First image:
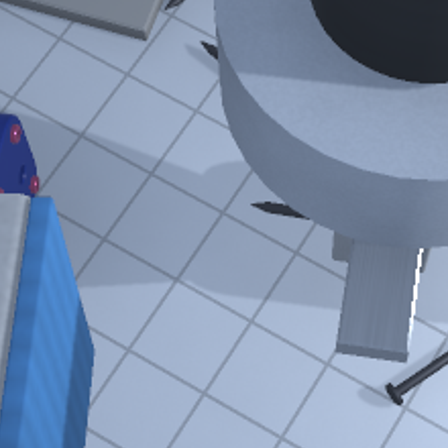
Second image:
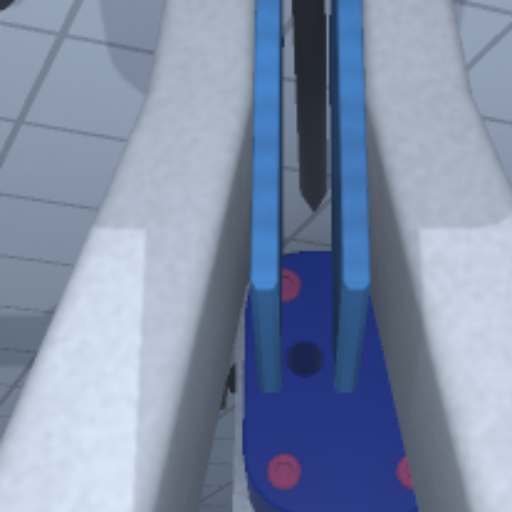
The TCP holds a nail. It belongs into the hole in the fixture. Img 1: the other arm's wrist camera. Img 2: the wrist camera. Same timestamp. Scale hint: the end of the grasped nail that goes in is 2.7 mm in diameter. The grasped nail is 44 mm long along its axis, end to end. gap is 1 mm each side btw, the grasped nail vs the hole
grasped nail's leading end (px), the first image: [251, 204]
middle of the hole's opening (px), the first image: [22, 174]
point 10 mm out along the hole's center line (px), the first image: [63, 180]
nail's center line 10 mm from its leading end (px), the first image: [292, 211]
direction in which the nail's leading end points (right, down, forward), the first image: [-0.98, -0.16, -0.07]
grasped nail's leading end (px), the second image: [314, 210]
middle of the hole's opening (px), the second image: [304, 357]
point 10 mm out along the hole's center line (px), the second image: [305, 333]
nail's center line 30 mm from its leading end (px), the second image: [309, 23]
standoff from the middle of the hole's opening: 56 mm
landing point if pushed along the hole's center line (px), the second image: [309, 379]
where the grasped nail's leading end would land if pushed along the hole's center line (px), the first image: [19, 171]
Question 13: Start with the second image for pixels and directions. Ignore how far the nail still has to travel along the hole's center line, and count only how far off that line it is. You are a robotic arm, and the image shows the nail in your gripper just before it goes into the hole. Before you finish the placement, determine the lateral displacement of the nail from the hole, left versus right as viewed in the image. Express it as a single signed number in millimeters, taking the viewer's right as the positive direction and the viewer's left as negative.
+1 mm
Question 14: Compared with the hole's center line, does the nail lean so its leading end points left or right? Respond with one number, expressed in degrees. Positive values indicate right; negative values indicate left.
2
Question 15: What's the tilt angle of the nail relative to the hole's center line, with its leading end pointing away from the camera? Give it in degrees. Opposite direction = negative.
-6
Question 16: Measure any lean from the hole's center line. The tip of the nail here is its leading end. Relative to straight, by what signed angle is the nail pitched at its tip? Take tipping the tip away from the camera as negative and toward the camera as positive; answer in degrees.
+6°
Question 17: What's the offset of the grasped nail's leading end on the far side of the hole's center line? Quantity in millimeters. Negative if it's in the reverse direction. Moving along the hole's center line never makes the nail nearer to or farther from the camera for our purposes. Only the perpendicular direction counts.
-3
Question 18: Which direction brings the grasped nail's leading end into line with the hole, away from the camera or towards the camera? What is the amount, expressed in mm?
away, 3 mm
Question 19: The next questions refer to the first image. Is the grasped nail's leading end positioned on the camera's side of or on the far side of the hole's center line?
camera's side
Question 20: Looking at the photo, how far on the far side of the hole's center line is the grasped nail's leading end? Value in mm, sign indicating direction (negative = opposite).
-3
